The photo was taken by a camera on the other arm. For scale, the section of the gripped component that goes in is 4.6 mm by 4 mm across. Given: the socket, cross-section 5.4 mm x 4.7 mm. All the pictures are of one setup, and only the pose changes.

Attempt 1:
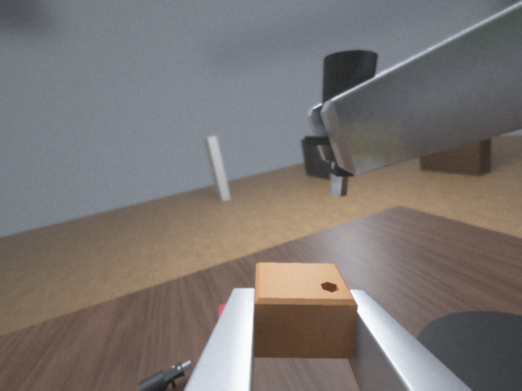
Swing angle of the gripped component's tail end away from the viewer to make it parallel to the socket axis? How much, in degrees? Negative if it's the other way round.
0
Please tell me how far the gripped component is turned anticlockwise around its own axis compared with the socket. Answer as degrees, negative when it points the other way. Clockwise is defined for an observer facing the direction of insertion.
0
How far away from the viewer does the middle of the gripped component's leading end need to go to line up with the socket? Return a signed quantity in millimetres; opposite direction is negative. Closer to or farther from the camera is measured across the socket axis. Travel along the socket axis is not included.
0.0
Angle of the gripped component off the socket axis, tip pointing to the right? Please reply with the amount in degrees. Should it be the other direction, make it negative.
0
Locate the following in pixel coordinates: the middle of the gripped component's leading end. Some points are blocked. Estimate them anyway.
(337, 194)
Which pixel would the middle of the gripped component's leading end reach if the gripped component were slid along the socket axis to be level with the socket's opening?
(329, 286)

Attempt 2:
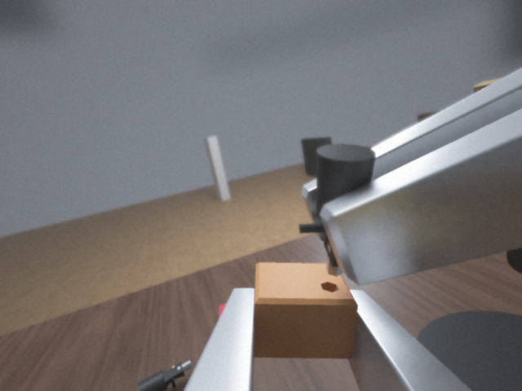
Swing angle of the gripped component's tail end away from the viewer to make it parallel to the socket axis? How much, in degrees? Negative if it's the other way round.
12
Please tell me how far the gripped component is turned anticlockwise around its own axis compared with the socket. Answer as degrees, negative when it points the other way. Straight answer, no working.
1
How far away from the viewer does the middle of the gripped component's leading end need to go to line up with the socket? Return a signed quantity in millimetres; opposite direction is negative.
3.5
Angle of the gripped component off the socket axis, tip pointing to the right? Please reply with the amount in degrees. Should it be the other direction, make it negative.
0
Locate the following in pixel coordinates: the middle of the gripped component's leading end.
(334, 271)
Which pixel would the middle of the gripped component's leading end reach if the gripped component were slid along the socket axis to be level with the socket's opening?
(332, 294)

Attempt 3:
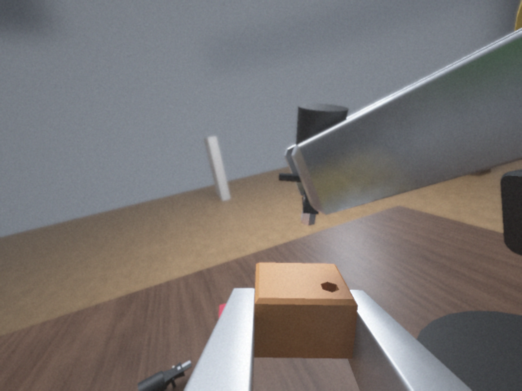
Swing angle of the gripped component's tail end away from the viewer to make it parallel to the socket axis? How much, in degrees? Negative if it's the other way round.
12
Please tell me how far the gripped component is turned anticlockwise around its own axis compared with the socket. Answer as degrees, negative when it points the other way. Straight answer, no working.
-6
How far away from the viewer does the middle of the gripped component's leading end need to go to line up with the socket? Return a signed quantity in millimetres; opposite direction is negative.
-5.4
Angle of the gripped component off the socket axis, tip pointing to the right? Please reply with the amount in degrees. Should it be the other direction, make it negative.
-4
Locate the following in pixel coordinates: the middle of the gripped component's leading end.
(307, 222)
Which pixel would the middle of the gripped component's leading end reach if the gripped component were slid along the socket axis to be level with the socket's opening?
(304, 273)

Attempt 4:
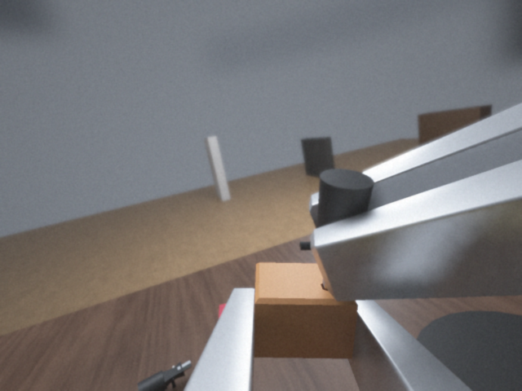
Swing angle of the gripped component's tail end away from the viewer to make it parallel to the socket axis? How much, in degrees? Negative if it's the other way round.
11
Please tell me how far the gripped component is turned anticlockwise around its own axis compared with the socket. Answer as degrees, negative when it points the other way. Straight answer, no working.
2
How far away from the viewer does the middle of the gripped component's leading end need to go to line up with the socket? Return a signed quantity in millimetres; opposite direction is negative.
0.1
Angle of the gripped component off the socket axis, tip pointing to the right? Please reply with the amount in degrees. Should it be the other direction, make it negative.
-3
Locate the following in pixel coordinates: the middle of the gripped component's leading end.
(330, 285)
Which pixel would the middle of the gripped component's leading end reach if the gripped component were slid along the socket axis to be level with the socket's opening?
(329, 287)

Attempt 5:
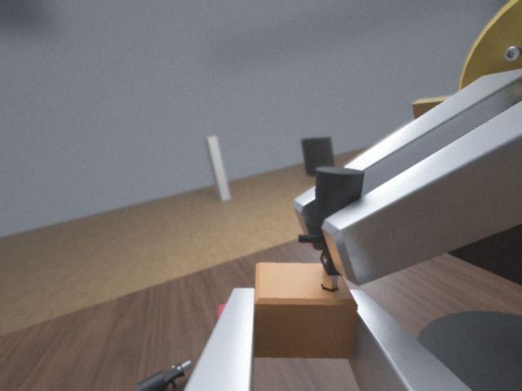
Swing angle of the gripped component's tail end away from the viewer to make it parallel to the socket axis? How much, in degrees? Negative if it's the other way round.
0
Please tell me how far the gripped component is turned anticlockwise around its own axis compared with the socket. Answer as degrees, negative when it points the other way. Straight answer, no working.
0
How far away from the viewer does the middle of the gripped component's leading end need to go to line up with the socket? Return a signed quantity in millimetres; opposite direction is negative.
0.3
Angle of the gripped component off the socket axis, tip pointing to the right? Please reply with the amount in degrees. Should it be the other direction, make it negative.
0
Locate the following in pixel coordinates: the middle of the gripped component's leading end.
(329, 284)
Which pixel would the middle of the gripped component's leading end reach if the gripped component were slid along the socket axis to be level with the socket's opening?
(329, 287)

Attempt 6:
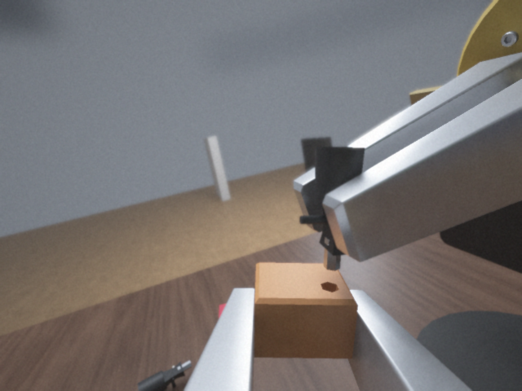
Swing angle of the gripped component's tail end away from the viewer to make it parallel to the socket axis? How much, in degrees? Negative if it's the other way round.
-3
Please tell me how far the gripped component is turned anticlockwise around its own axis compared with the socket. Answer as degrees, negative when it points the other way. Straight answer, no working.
9
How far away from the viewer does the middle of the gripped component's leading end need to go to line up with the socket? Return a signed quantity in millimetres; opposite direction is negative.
1.2
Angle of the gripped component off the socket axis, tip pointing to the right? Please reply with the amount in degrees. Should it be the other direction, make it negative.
1
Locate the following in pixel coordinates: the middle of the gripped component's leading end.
(331, 267)
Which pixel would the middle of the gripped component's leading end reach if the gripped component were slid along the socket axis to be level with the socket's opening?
(329, 289)

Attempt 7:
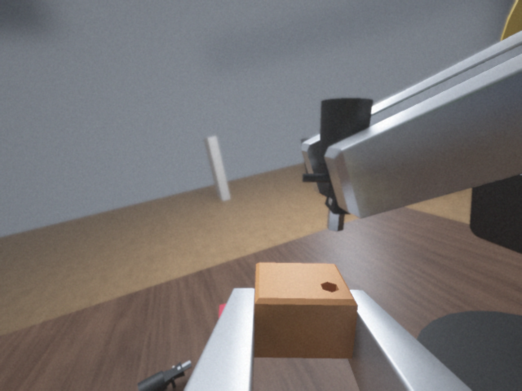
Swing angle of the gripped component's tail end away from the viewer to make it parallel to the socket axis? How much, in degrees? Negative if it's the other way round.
0
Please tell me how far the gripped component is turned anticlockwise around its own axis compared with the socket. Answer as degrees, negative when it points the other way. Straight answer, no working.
0
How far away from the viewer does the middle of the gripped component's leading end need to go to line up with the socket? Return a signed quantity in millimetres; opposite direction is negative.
0.0
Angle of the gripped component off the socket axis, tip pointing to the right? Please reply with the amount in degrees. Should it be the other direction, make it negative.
0
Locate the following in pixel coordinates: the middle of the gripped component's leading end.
(334, 228)
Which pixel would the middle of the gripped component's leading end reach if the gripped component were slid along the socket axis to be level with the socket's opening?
(329, 286)

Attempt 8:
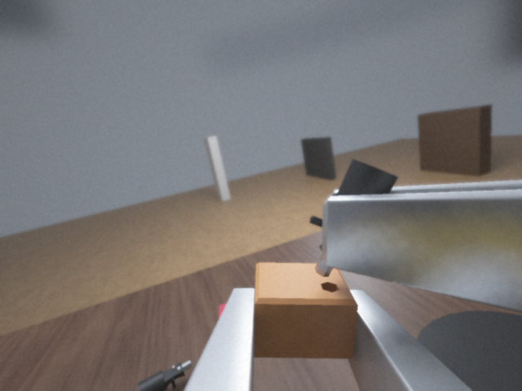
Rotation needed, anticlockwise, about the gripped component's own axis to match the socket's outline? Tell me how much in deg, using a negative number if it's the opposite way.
-1
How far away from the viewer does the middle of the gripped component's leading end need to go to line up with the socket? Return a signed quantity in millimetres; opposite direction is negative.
-0.6
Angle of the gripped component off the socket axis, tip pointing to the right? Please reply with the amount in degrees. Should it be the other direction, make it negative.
-20
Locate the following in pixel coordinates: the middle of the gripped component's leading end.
(321, 272)
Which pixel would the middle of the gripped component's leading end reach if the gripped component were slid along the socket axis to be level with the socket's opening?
(320, 284)
